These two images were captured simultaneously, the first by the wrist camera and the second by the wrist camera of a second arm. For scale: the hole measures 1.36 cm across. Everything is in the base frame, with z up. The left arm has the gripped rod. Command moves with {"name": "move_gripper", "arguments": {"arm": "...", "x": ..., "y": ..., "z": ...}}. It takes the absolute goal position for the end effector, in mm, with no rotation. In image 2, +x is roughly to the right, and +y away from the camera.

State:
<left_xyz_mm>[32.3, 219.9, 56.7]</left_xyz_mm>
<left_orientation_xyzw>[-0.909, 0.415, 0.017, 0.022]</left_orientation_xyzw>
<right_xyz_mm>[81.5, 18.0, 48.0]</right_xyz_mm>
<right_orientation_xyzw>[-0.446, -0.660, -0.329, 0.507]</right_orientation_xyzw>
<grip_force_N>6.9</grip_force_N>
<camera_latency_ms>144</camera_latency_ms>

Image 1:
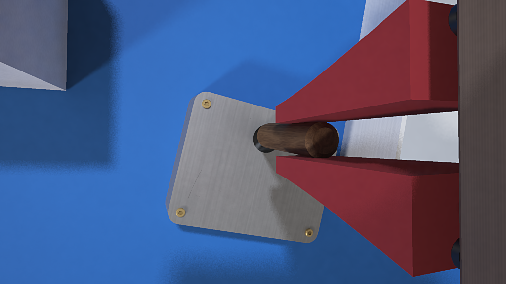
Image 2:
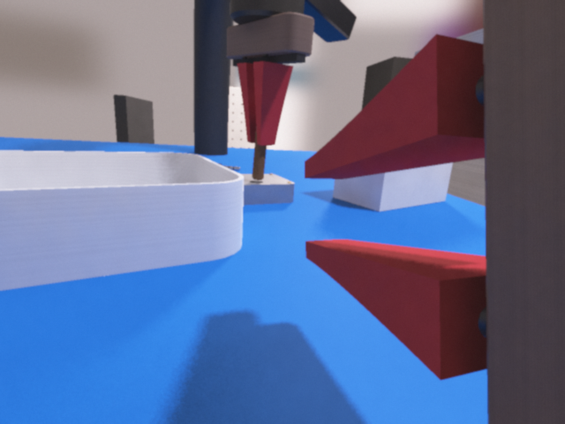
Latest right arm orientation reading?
[-0.446, -0.660, -0.329, 0.507]
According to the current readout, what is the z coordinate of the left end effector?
56.7
